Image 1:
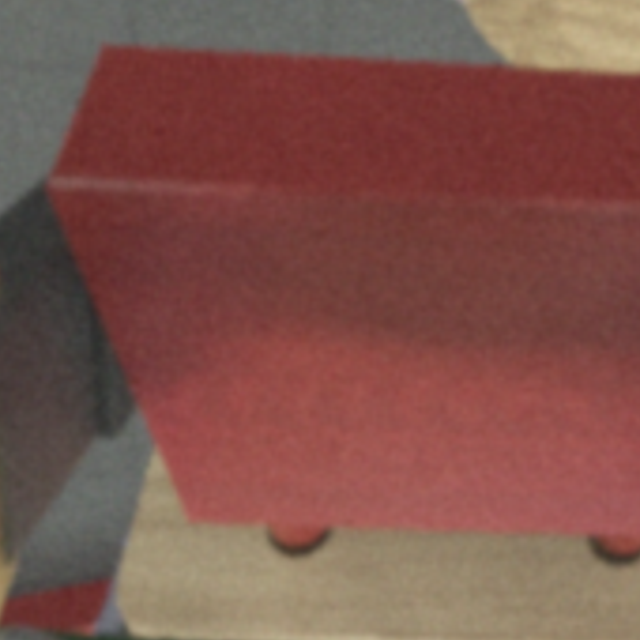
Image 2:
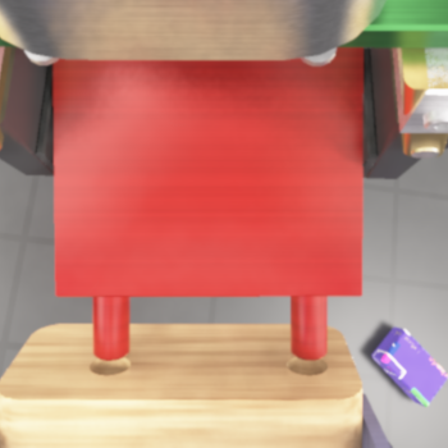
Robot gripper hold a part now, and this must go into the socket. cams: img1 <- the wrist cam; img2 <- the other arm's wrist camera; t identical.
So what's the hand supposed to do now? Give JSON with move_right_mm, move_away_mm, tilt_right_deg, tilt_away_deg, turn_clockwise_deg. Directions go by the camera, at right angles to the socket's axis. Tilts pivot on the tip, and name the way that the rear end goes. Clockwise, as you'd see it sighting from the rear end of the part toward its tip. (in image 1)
{"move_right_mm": -0.3, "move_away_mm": 0.0, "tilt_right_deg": 0, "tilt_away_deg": 1, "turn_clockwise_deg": 0}
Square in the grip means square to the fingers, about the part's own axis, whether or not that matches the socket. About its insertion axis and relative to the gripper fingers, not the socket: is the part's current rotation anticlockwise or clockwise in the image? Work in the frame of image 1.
anticlockwise
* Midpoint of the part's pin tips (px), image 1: (463, 521)
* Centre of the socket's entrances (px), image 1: (461, 530)
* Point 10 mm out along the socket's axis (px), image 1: (459, 496)
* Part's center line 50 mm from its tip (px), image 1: (453, 314)
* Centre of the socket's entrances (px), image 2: (208, 365)
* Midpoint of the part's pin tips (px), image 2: (210, 353)
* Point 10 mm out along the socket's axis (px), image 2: (208, 318)
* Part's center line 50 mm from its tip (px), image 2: (209, 117)
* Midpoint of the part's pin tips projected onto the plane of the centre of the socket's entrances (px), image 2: (210, 365)
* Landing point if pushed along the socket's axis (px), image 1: (463, 529)
